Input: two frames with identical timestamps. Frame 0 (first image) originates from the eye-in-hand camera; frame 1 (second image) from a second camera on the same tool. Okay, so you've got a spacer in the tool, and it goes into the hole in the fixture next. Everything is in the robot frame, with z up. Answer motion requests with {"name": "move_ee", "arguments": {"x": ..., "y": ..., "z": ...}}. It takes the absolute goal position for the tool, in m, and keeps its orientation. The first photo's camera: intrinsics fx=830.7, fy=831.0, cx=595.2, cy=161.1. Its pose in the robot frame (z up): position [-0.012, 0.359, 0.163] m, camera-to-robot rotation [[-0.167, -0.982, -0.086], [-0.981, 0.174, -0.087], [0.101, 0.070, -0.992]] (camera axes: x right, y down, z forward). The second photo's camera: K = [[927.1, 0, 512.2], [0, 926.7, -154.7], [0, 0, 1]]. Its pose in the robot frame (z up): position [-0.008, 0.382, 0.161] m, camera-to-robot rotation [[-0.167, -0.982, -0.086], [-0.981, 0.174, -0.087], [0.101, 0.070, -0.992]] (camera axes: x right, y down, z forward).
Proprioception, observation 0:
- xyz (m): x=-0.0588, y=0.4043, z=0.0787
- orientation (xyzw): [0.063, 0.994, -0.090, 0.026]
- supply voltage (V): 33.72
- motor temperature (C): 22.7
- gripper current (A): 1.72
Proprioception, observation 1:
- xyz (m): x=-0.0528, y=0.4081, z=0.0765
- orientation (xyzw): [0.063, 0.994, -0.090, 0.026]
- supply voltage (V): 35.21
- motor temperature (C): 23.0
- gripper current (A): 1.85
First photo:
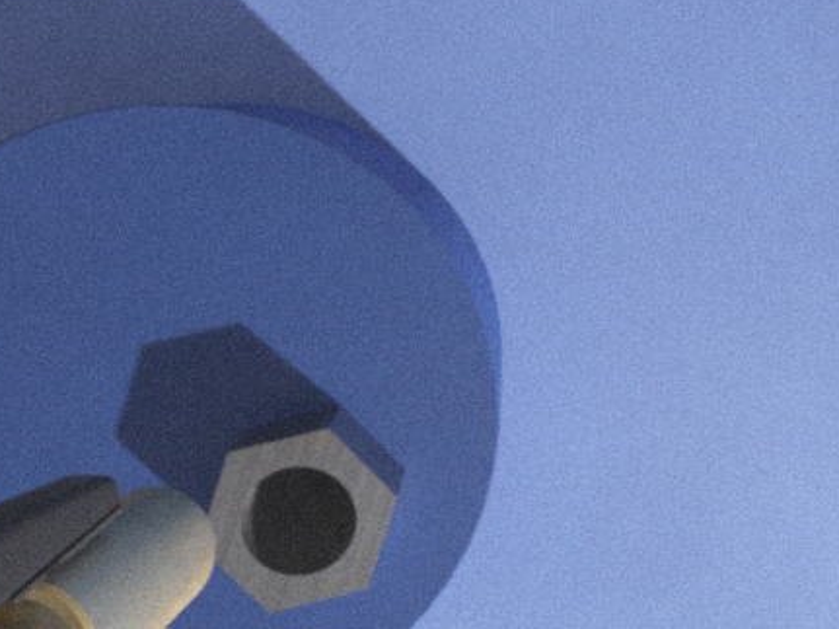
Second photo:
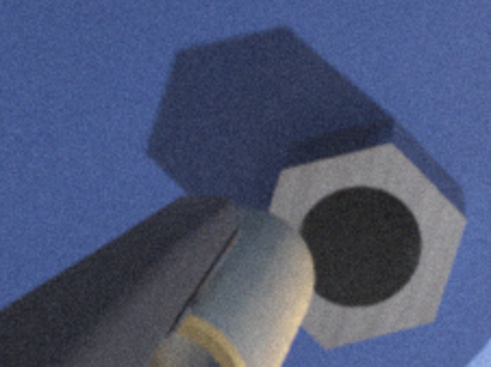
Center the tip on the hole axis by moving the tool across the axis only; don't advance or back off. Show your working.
Now at x=-0.0528, y=0.4081, z=0.0765
Move by x=-0.0113, y=-0.0081, z=0.0000
x: -0.0528 - 0.0113 = -0.0641
y: 0.4081 - 0.0081 = 0.4000
z: 0.0765 + 0.0000 = 0.0765
=> {"name": "move_ee", "arguments": {"x": -0.0641, "y": 0.4000, "z": 0.0765}}
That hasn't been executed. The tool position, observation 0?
x=-0.0588, y=0.4043, z=0.0787
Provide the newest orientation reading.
[0.063, 0.994, -0.090, 0.026]
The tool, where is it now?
x=-0.0528, y=0.4081, z=0.0765
